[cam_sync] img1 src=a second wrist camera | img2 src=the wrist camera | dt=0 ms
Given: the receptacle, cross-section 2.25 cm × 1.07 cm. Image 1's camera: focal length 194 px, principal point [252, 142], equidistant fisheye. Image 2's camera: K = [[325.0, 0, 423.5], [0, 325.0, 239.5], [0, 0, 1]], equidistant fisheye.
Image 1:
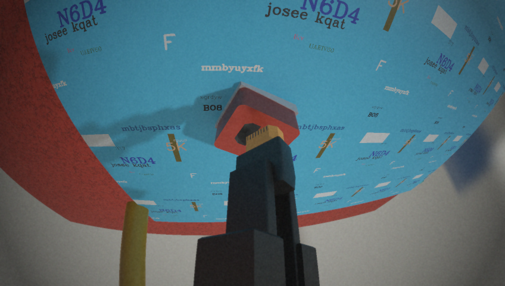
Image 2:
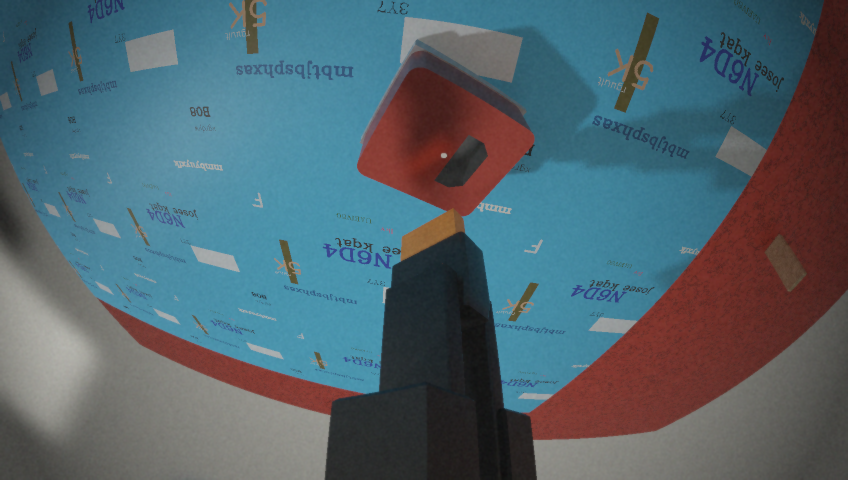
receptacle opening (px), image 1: [246, 134]
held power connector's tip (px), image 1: [262, 135]
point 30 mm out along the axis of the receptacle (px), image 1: [245, 169]
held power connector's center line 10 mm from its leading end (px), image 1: [262, 148]
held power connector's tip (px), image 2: [435, 230]
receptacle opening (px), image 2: [463, 165]
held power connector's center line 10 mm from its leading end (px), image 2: [436, 252]
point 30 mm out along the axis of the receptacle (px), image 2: [472, 224]
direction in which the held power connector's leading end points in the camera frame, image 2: [0.00, -0.74, 0.68]
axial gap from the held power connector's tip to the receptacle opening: 17.2 mm
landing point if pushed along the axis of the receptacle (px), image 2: [434, 198]
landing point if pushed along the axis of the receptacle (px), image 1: [261, 116]
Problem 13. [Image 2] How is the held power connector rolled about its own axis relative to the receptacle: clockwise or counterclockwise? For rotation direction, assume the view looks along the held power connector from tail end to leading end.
clockwise
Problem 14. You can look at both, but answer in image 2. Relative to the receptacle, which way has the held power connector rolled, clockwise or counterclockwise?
clockwise
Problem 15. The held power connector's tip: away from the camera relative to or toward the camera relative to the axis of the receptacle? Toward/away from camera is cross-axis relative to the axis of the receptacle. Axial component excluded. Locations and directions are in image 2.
away
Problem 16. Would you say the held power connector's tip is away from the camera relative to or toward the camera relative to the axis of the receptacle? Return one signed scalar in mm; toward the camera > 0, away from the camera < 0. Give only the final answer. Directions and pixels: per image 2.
-14.4
